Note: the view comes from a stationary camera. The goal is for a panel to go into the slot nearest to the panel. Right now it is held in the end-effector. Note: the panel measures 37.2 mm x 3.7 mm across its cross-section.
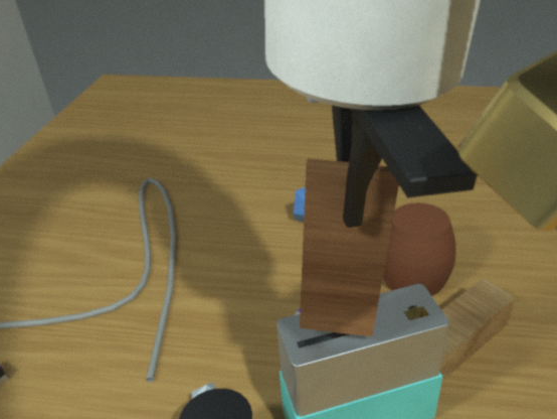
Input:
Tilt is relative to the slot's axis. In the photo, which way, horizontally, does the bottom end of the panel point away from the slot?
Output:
Left

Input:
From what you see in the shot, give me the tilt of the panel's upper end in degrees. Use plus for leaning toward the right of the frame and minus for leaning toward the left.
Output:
4°

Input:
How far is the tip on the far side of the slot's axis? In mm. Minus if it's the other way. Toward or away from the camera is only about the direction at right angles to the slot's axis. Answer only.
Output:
-3.5

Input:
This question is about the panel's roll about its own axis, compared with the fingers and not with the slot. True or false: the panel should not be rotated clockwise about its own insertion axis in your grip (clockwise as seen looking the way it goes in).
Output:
True

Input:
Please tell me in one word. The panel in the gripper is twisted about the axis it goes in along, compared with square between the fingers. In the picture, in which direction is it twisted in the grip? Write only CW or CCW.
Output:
CW

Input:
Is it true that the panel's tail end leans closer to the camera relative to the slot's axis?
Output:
yes

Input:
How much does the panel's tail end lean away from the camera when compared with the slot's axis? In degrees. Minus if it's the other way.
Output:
-2

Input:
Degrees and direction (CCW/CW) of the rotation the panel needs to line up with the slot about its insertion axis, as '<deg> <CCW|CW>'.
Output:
25 CCW

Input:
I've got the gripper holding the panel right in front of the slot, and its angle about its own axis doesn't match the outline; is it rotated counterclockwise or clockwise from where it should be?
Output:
It's rotated 25° clockwise from where it should be.

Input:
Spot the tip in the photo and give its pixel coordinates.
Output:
(336, 329)

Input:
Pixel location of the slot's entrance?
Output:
(332, 335)

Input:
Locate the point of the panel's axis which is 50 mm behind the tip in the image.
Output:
(343, 257)

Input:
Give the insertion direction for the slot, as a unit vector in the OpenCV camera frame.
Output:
[0.02, 0.78, 0.62]

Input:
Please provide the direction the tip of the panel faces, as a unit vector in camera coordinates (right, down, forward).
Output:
[-0.05, 0.76, 0.65]

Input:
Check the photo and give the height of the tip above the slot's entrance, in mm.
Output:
8.4 mm

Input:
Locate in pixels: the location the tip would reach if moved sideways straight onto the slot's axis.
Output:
(332, 324)

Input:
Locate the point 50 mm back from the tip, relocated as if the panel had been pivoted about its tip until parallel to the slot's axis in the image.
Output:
(336, 254)

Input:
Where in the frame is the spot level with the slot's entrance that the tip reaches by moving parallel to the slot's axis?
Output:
(336, 341)
